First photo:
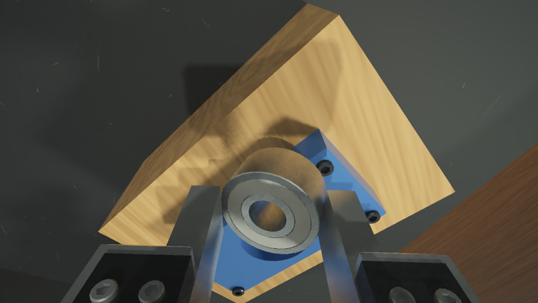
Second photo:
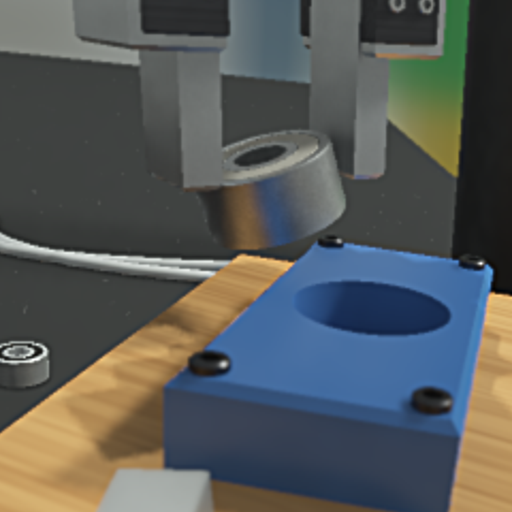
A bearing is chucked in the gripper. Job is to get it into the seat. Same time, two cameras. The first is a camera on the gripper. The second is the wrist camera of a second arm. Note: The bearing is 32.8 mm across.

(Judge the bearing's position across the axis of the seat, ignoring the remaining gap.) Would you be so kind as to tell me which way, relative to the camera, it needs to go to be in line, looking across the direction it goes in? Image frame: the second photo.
Toward the camera
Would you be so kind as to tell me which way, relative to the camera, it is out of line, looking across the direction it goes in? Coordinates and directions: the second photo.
Away from the camera
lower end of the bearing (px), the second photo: (279,218)
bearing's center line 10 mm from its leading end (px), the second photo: (267,178)
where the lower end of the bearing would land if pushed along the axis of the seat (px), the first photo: (279,172)
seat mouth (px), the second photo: (372,306)
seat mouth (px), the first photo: (275,239)
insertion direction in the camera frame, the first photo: [-0.03, -0.54, 0.84]
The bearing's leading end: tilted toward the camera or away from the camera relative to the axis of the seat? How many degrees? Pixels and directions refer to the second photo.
9.2° away
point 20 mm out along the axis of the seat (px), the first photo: (277,279)
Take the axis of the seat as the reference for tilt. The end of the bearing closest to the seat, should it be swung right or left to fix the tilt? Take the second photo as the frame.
It should be swung left.
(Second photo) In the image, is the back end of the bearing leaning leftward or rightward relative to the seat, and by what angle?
Leftward, 18.1°
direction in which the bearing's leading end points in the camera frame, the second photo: [0.19, 0.82, 0.54]
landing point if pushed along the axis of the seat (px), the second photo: (277,253)
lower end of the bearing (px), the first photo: (280,187)
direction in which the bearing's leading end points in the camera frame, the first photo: [0.31, -0.46, 0.83]
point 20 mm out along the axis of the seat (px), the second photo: (381,211)
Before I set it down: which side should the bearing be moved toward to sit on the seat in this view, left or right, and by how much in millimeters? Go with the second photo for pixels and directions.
Right, 22.1 millimeters
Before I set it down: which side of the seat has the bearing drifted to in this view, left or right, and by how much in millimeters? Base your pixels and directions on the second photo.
Left, 22.1 millimeters
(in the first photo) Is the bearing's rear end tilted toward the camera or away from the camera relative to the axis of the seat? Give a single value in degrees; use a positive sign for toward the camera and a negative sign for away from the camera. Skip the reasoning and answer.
+5.0
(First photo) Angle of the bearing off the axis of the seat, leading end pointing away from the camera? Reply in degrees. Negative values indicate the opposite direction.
+5.0
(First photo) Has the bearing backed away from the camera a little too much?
No
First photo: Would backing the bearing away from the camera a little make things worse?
No
